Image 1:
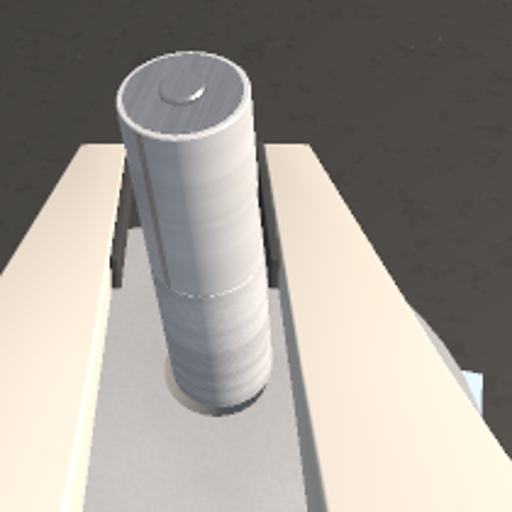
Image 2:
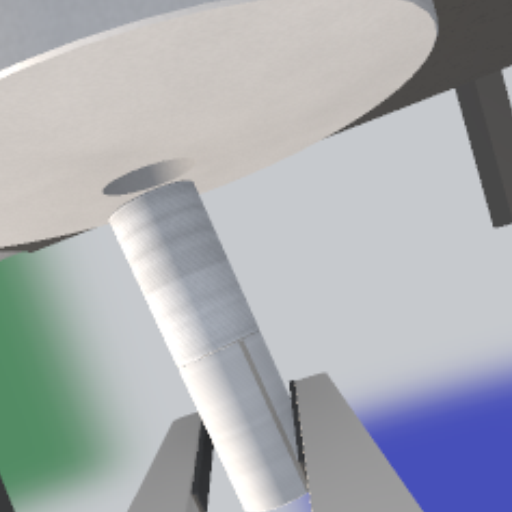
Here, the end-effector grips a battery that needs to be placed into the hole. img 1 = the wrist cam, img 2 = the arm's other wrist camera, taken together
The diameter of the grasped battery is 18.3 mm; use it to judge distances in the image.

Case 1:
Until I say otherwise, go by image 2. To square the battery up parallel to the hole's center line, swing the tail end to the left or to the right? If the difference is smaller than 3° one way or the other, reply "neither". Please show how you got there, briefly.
Tip at (150, 200)
50 mm back along its center line: (255, 428)
If it were straight, that would be at (232, 436)
The difference has a component of 23.8 px to the right
At about 4.83 px/mm, that's 23.8 / 4.83 = 4.9 mm
Its tail end leans asin(4.9 / 50) = 6° that way, so its tip points to the left
So: left
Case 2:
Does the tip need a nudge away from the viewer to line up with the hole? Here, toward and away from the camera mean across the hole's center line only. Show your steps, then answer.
Image 2: tip at (150, 200), hole at (149, 177)
Image 1: tip at (222, 363), hole at (216, 369)
Let g be the gap along the axis, d the offset away from image 2's camera, and s the offset to the right in image 2
s ≈ -1.3 mm
In image 2 it looks 4.1 mm out along the axis: 0.98 g + 0.21 d = 4.1
In image 1 it looks 1.1 mm out along the axis: 0.55 g + 0.83 d + 0.13 s = 1.1
Solving: g = 4.5 mm, d = -1.4 mm
So: yes
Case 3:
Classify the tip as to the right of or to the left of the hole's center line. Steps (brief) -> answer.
Tip at (150, 200), hole at (149, 177)
Gap along the axis ≈ 4.5 mm
Pushed straight in, it lands at (143, 178)
Its miss has a component of 6.6 px to the left
Scale that way ≈ 5.07 px/mm
Offset = 6.6 / 5.07 = 1.3 mm
So: left
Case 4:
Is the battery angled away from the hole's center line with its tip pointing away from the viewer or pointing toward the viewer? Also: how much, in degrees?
1° away
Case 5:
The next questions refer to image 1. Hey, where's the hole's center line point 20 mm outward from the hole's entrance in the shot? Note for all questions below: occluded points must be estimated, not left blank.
(217, 304)
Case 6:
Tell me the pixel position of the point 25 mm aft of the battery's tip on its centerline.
(209, 277)
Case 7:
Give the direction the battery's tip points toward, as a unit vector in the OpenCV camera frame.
[0.10, 0.72, 0.69]
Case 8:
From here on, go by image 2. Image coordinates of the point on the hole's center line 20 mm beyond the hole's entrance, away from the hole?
(183, 274)
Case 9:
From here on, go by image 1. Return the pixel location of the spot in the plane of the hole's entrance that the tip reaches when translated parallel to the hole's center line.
(221, 377)
